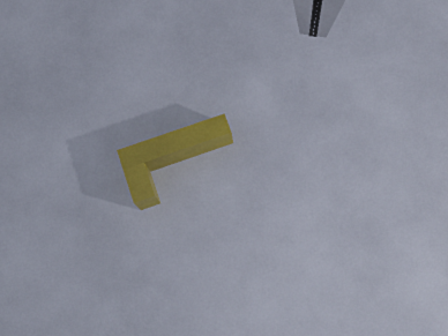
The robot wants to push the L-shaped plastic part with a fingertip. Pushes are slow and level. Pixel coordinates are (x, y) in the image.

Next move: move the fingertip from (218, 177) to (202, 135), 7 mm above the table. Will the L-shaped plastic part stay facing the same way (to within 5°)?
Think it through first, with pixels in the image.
In the image, it goes mostly up.
The center of mass is at (168, 156).
The push's line passes right of the center of mass.
Pushing up, right of the center of mass, turns it counterclockwise.
Answer: No
